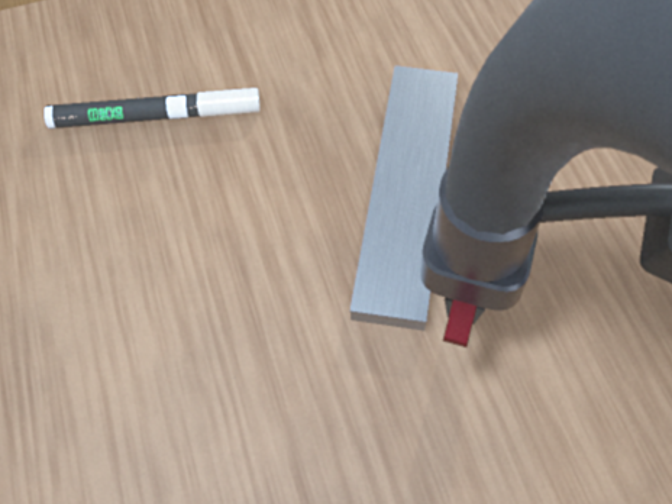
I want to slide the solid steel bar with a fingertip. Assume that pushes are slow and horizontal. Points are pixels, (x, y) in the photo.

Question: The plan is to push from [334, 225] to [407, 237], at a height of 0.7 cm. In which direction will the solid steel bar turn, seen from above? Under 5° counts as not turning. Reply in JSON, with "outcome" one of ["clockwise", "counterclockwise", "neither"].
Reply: {"outcome": "counterclockwise"}
